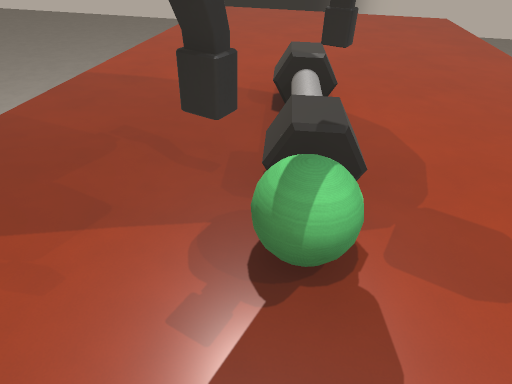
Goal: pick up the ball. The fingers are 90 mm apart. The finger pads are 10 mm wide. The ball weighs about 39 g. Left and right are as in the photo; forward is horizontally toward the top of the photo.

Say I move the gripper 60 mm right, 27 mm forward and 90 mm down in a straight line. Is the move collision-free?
No.
